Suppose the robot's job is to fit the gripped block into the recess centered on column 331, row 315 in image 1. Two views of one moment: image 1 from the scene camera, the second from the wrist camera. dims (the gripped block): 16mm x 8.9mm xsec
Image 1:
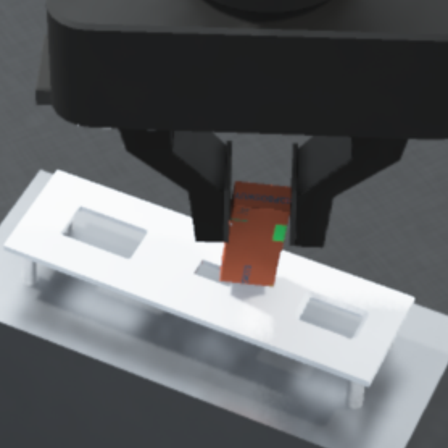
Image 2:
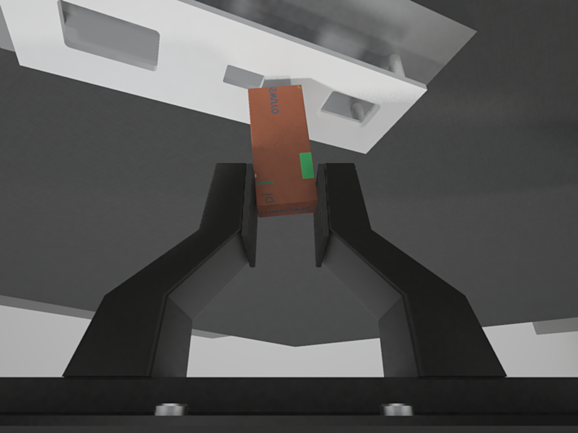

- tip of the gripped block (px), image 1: [247, 271]
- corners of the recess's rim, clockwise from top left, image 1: [310, 293], [365, 313], [352, 336], [297, 316]
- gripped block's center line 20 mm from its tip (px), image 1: [255, 232]
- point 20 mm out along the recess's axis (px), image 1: [335, 268]
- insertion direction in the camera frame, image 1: [0.04, 0.72, 0.69]
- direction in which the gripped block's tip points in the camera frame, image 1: [-0.03, 0.62, 0.78]
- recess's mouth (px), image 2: [348, 110]
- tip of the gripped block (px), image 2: [275, 96]
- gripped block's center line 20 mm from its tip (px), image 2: [281, 152]
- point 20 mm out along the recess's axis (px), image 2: [355, 157]
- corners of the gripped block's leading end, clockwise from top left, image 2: [247, 88], [301, 84], [300, 103], [250, 107]
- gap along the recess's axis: 4.4 mm
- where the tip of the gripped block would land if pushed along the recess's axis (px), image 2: [274, 86]
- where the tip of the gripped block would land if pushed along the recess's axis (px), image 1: [246, 281]
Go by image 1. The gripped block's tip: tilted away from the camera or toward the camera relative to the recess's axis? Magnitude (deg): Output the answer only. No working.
away, 7°
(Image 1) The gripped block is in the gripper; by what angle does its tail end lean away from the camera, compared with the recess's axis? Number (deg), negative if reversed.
-7
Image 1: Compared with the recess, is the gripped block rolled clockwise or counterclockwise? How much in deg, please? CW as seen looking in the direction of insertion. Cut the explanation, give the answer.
counterclockwise, 22°
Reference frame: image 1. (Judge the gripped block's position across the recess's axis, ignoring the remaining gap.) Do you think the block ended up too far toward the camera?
No
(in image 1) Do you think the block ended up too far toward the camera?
No
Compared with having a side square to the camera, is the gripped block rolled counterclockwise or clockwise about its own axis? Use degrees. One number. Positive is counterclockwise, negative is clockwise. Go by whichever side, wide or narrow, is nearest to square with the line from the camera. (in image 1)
7
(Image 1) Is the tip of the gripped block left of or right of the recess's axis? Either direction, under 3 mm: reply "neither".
left
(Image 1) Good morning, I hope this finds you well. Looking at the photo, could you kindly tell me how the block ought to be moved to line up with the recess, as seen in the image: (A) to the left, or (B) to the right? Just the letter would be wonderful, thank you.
B
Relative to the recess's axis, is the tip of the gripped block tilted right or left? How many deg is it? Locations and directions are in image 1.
left, 5°
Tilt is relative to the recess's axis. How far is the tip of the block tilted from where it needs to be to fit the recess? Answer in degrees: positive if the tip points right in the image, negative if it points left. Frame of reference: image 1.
-5°
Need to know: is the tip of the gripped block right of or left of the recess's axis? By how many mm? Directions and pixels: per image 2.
left, 23.1 mm
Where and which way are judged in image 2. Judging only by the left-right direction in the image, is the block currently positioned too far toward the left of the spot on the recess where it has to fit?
Yes
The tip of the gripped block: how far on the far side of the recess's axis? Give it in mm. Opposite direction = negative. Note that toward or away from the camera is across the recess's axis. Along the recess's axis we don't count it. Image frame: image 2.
-13.9
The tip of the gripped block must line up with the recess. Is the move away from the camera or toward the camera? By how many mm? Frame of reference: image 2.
away, 13.9 mm
